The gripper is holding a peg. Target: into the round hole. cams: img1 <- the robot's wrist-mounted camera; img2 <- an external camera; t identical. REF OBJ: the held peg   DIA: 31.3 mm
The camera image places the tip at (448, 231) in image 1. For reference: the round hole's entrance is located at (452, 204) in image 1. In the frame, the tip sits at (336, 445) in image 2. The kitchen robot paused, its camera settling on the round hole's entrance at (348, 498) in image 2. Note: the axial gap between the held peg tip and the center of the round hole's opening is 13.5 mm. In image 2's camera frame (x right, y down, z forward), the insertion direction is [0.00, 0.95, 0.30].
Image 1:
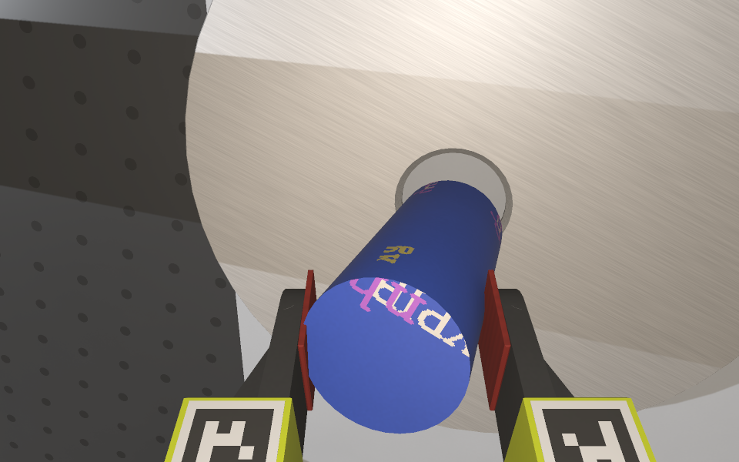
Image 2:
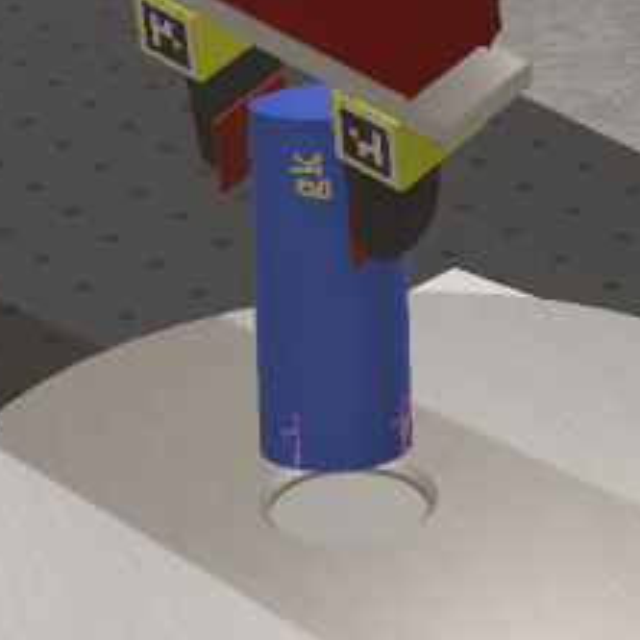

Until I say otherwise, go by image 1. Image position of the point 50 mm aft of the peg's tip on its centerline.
(410, 304)
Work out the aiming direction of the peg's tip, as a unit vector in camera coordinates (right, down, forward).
[0.28, -0.30, 0.91]
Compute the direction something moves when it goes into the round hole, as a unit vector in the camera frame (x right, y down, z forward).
[0.18, -0.42, 0.89]
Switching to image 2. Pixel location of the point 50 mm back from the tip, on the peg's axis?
(329, 209)
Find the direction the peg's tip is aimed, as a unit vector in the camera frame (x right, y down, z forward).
[0.02, 0.99, 0.15]
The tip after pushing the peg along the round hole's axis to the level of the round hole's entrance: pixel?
(337, 503)
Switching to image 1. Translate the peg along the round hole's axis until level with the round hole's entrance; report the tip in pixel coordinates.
(451, 213)
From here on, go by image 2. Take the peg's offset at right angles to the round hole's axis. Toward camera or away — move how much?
2.1 mm away from the camera.
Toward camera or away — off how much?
2.1 mm toward the camera.
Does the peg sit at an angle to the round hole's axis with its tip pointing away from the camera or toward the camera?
Toward
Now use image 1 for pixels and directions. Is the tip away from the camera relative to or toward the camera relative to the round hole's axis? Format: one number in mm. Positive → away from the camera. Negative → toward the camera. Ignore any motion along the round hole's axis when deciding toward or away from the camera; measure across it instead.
3.1
